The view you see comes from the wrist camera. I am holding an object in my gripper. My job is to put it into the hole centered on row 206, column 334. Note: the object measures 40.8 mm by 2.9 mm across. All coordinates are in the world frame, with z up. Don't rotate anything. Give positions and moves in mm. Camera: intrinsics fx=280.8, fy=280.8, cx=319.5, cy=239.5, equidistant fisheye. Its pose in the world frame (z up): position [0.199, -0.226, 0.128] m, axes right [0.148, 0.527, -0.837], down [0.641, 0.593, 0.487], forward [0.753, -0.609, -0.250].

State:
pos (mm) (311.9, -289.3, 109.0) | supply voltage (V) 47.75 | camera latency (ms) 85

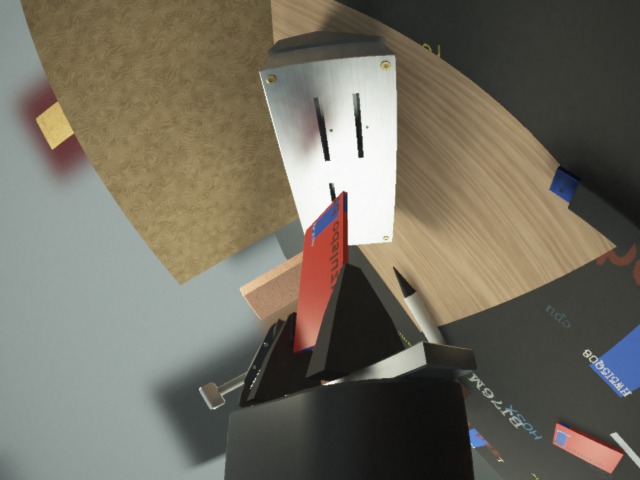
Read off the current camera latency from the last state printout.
85 ms
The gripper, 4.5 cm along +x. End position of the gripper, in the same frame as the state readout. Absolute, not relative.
(356.9, -289.3, 109.0)
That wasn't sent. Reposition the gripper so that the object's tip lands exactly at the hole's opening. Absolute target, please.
(335.3, -312.4, 89.7)
